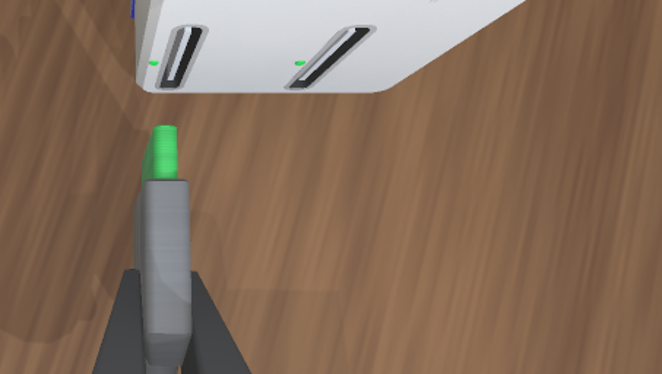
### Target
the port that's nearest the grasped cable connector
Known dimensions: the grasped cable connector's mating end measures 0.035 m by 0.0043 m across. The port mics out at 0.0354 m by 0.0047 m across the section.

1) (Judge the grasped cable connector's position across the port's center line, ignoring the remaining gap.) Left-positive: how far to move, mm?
-4.8 mm

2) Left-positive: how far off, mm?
4.8 mm
